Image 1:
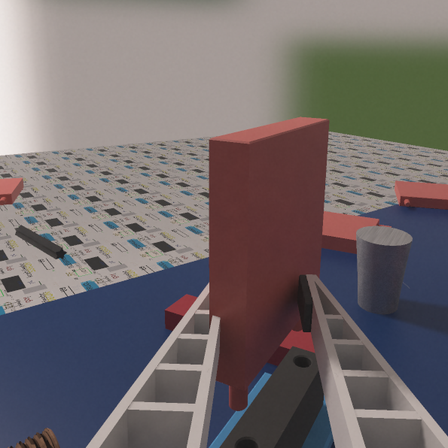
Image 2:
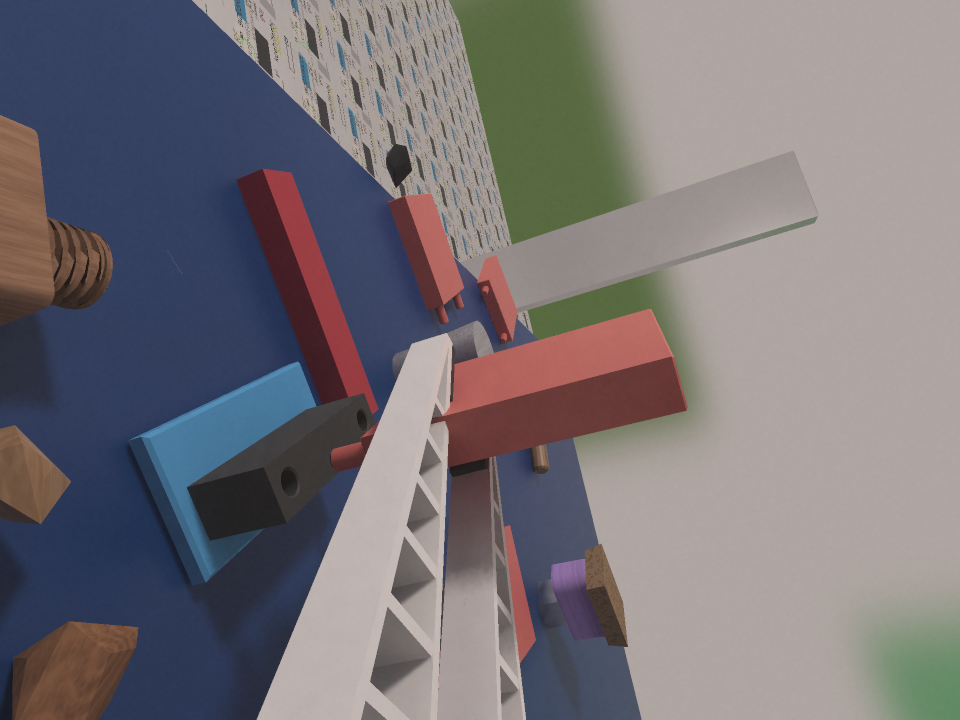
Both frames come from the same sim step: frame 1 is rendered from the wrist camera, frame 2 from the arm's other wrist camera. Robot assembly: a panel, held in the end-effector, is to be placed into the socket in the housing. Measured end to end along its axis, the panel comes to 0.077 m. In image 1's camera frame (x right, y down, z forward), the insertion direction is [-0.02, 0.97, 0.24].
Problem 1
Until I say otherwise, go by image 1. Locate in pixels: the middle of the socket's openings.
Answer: (278, 398)

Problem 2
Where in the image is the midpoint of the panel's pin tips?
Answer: (271, 361)

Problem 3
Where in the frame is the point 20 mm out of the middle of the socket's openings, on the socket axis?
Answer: (280, 345)

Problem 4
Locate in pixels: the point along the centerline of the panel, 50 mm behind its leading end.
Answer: (276, 215)

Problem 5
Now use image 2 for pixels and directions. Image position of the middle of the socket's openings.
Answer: (331, 447)

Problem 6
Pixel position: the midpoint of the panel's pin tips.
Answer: (371, 427)

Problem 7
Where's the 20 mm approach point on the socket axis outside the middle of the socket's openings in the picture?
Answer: (397, 429)

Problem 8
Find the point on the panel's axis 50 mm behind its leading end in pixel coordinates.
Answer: (554, 379)

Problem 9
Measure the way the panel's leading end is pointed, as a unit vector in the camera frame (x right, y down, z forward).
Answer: [-0.93, 0.26, 0.26]

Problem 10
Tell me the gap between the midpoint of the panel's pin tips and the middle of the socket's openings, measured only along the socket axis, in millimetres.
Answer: 13.6 mm

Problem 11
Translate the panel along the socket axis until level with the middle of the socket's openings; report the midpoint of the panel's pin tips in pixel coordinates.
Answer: (326, 439)

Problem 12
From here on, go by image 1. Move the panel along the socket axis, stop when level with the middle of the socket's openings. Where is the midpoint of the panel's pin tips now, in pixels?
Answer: (270, 397)

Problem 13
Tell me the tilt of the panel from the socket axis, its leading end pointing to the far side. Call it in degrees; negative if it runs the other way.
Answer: 0

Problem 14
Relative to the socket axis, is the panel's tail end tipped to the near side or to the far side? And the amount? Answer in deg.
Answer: 0°

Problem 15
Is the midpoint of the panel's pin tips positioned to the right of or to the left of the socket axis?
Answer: Left

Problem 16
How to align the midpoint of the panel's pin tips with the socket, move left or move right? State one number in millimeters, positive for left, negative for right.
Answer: -2.8

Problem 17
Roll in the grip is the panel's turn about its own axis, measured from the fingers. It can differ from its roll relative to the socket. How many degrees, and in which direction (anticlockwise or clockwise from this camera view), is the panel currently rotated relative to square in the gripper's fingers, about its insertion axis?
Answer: 27°, clockwise

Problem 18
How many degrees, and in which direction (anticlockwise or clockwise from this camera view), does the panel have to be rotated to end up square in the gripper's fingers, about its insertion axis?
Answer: 27°, anticlockwise
